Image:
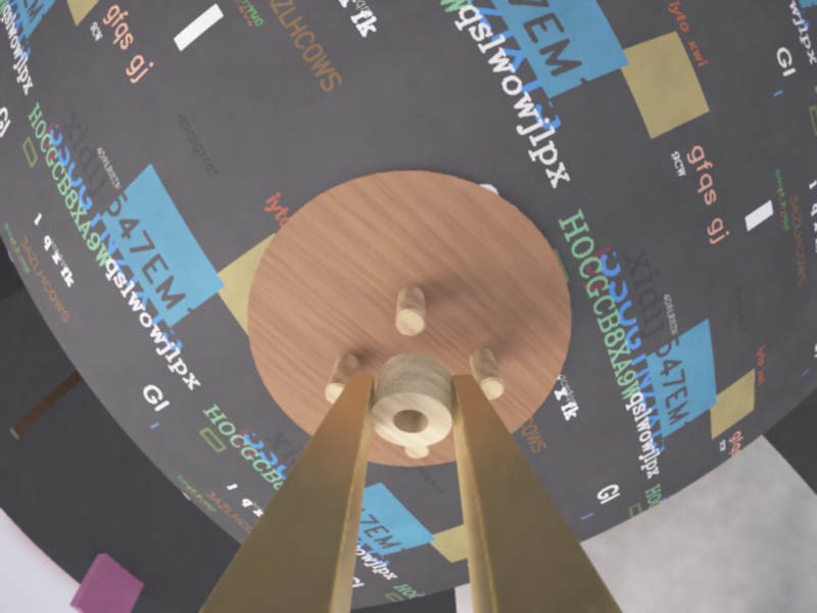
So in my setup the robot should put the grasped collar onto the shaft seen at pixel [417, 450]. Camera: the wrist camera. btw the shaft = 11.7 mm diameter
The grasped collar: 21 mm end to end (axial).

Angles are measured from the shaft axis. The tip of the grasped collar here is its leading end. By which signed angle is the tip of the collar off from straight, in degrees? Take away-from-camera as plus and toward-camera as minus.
-10°
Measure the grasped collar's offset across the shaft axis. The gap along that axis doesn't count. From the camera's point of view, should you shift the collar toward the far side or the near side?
The far side
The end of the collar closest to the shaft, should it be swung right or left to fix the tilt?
It should be swung left.
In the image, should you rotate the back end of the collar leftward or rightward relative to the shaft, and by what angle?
Rightward, 5°
